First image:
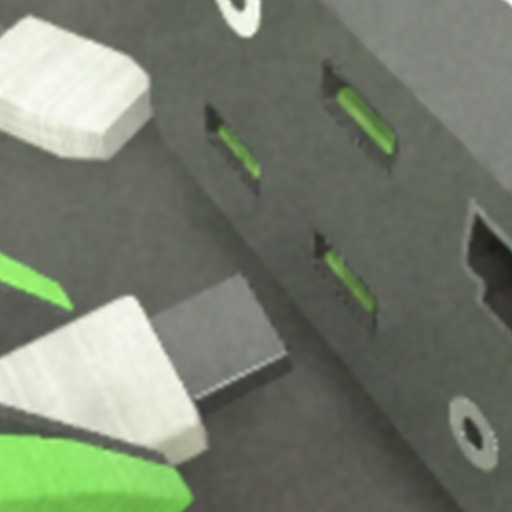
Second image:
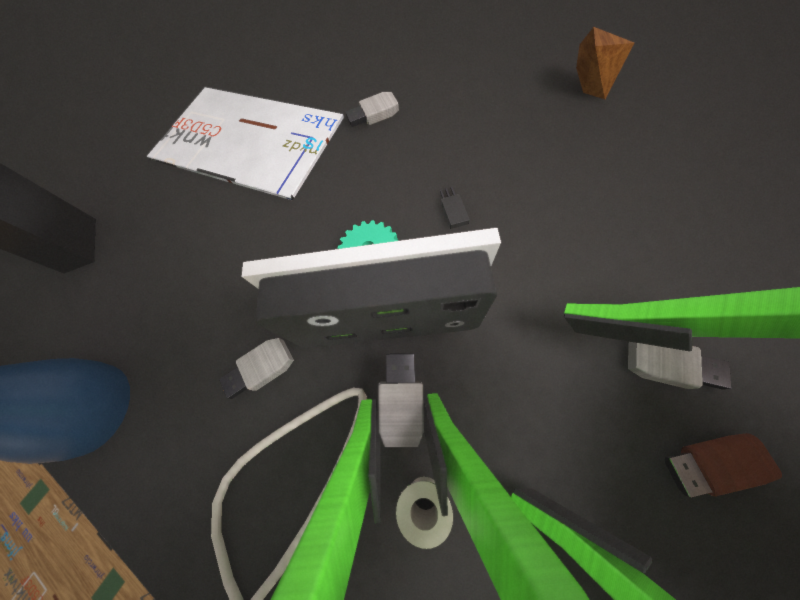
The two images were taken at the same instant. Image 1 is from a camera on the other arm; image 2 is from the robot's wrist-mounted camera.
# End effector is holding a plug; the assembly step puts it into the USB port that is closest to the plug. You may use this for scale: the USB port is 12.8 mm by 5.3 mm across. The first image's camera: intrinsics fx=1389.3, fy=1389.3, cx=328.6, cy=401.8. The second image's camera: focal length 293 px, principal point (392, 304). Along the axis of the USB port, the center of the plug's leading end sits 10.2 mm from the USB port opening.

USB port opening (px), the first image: (343, 280)
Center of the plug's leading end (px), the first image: (268, 320)
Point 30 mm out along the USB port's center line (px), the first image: (105, 381)
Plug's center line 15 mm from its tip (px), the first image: (147, 381)
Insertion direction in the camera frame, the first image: [0.84, -0.39, 0.37]
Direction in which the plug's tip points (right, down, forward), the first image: [0.88, -0.45, 0.13]
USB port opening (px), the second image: (396, 330)
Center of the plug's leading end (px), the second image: (400, 353)
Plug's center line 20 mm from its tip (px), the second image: (400, 401)
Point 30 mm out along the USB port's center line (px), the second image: (403, 402)
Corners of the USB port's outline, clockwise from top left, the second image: (381, 330), (410, 327), (411, 330), (383, 333)
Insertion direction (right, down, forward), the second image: [-0.08, -0.93, 0.36]
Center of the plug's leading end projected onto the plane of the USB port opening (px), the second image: (398, 330)
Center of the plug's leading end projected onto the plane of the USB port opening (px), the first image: (345, 288)
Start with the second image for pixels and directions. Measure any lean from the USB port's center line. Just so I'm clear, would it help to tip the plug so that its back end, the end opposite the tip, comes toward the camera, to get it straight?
Yes
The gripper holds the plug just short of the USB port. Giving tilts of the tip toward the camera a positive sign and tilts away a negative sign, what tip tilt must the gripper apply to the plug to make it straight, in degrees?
-14°
